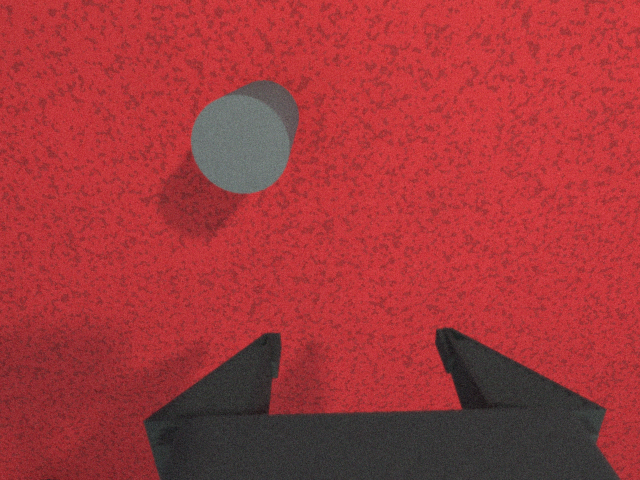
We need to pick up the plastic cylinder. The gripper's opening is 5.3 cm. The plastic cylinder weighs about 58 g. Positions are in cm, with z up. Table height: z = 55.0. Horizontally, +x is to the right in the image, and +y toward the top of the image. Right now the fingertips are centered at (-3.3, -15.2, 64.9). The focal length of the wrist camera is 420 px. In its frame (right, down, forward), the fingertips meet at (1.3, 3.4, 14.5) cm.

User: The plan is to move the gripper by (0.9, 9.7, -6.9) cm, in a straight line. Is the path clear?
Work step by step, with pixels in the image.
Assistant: Path of the gripper's tip: (358, 337) to (375, 30)
Height above the table: 9.9 cm to 3.0 cm
After 5.5 cm, a finger hits the plastic cylinder at (273, 181).
Answer: No.
